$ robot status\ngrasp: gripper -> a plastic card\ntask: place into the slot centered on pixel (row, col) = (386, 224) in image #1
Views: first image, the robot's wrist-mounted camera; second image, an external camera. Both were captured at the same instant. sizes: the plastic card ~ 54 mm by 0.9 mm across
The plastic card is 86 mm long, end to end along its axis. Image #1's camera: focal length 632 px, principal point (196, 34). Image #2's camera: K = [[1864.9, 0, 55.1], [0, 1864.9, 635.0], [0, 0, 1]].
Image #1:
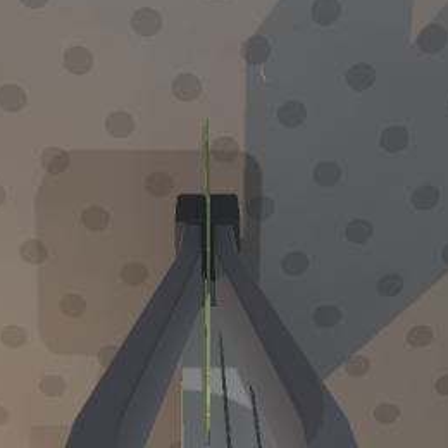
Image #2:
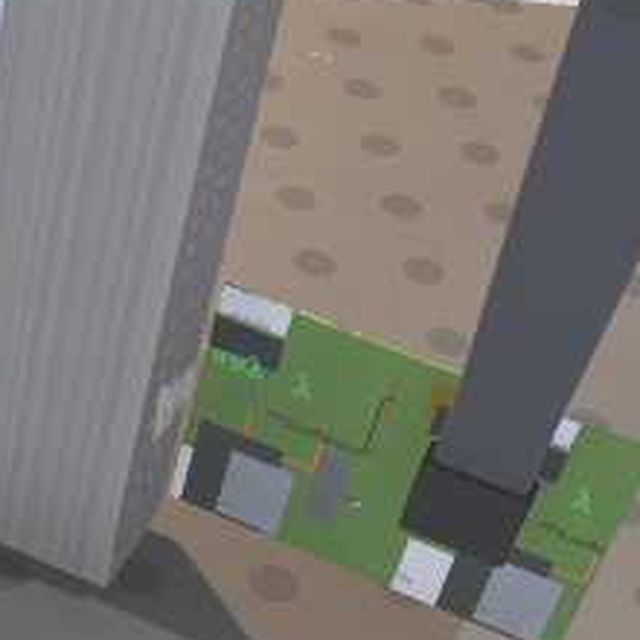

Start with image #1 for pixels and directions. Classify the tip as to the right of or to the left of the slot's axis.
Left
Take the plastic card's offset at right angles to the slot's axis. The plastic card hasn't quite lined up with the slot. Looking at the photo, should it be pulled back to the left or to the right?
It should be pulled back to the right.
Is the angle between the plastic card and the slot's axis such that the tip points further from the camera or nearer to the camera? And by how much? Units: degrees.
0 degrees
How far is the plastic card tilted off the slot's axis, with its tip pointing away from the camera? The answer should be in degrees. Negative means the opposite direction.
0
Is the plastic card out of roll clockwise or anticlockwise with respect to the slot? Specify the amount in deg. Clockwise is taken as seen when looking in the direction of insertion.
Clockwise, 2 degrees
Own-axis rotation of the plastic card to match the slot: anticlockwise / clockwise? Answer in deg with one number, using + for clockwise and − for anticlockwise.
-2
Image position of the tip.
(207, 378)
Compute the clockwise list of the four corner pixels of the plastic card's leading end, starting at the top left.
(206, 326), (208, 326), (210, 442), (207, 442)
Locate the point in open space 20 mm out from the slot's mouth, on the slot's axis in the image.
(224, 338)
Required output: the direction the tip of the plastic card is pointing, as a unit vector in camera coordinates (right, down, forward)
[0.01, 0.97, 0.26]
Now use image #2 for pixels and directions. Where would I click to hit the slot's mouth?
(169, 400)
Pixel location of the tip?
(195, 393)
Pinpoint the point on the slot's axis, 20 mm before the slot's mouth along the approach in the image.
(261, 437)
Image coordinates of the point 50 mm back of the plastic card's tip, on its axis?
(427, 487)
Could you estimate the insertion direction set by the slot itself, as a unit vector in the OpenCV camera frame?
[-0.90, -0.39, 0.20]
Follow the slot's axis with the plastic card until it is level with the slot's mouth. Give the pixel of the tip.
(179, 386)
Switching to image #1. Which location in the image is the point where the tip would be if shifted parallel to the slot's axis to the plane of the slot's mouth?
(208, 386)
